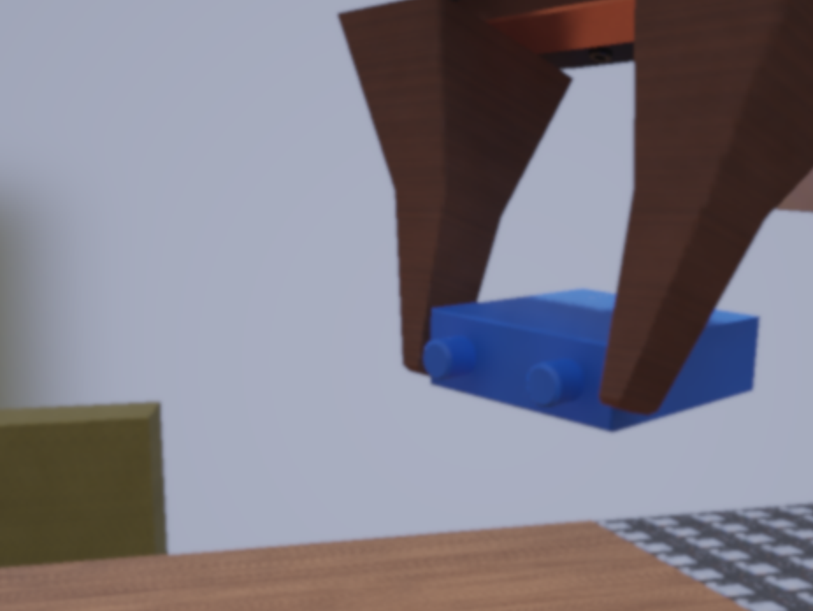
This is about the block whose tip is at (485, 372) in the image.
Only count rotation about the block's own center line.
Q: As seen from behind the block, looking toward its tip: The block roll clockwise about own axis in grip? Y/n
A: no

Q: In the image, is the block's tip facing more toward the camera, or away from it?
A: toward
